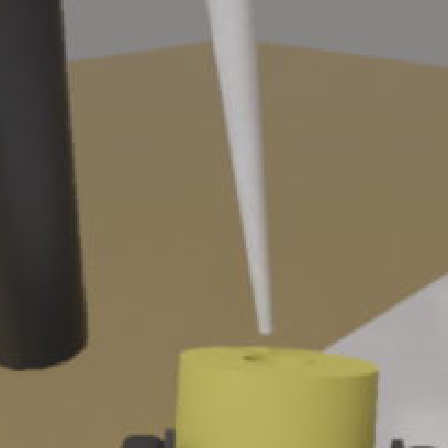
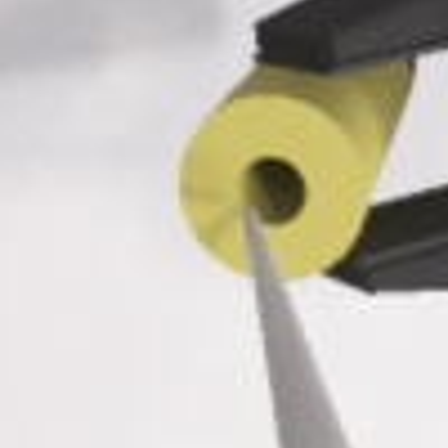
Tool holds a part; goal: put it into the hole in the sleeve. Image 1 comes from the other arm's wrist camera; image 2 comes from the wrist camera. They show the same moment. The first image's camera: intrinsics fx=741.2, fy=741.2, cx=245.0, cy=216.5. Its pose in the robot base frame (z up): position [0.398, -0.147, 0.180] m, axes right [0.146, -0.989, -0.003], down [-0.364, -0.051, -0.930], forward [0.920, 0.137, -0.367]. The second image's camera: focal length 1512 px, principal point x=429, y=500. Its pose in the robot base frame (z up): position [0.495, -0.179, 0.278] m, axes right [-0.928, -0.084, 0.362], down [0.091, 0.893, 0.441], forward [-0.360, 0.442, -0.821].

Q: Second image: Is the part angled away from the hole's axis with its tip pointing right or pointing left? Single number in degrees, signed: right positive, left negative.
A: -16
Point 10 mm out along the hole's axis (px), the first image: x=285, y=248

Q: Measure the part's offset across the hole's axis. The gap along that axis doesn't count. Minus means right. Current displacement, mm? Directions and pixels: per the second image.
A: 1.9 mm

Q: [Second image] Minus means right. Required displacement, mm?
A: -1.9 mm
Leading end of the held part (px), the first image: x=266, y=331
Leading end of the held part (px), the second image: x=248, y=211
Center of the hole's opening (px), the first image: x=278, y=360
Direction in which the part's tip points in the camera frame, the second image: [-0.21, -0.56, 0.80]

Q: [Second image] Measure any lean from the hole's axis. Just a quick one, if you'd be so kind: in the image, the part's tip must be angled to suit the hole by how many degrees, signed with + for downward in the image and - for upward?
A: +9°
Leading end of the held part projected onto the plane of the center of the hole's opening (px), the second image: x=253, y=204
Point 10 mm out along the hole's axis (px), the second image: x=254, y=220
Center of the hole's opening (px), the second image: x=272, y=191
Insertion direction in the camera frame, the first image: [-0.06, 1.00, -0.05]

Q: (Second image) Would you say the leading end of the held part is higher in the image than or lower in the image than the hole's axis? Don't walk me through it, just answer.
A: Lower

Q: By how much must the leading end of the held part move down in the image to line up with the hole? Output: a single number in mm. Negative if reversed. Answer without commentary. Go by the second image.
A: -1.3
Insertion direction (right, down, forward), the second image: [0.06, -0.44, 0.90]
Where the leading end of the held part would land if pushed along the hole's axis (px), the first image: x=265, y=356

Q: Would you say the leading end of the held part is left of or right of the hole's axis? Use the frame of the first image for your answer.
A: Left

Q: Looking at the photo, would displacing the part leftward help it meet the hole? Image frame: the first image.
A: No
